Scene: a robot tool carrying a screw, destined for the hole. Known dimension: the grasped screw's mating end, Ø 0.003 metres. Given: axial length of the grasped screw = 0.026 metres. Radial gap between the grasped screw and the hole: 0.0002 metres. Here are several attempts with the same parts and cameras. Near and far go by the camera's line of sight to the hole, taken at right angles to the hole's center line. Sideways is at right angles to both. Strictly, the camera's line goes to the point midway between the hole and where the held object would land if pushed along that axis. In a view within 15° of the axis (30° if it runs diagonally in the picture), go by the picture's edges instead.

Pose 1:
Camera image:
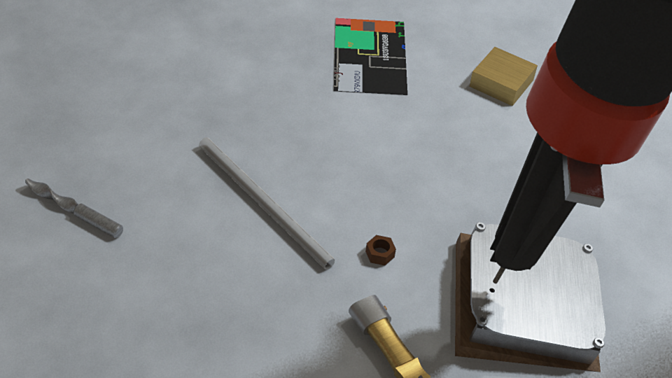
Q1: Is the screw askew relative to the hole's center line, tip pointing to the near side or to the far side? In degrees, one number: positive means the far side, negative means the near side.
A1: -1
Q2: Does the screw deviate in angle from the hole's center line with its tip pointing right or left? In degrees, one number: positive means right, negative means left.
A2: -1
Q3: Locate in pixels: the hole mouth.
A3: (492, 290)
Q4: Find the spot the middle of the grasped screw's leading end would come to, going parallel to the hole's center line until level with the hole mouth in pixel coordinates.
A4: (490, 290)

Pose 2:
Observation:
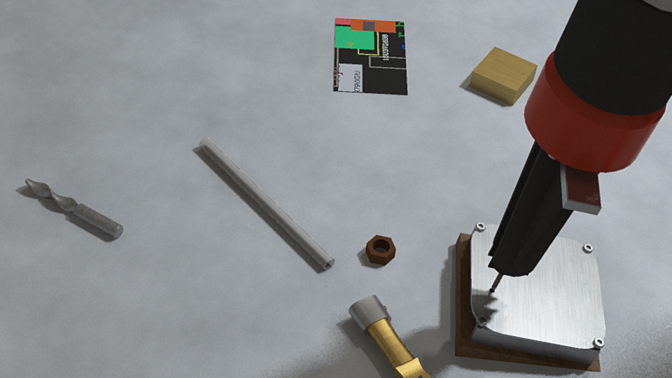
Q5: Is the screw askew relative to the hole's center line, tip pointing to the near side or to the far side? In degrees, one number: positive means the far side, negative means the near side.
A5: 0
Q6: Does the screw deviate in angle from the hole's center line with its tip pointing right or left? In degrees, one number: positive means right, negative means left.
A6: 0
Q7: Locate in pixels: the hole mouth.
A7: (492, 290)
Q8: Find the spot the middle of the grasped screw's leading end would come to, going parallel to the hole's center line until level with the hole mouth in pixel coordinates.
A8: (492, 290)

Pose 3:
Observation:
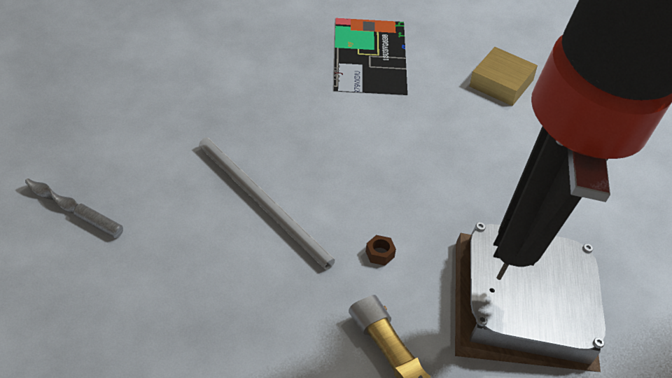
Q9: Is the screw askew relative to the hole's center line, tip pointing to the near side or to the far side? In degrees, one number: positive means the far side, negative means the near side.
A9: 0
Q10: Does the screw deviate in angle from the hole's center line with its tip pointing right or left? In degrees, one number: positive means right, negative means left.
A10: 0
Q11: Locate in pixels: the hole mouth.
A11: (492, 290)
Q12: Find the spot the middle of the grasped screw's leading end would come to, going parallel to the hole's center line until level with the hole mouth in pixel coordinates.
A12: (492, 290)

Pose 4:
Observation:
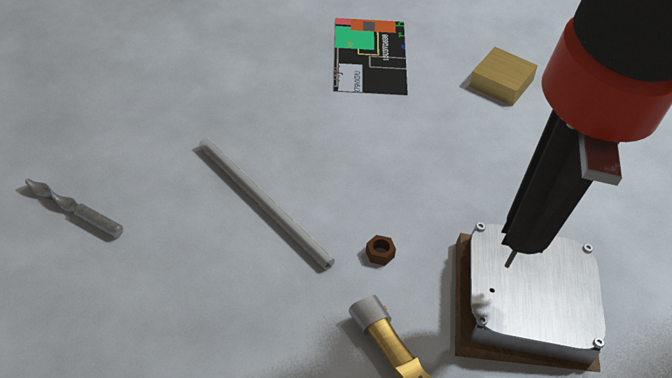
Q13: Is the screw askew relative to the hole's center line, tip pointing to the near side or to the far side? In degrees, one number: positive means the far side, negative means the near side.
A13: 0
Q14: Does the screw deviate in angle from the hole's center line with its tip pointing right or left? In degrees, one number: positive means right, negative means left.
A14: 0
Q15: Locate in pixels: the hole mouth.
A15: (492, 290)
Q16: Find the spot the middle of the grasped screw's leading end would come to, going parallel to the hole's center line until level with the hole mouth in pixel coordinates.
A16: (495, 287)
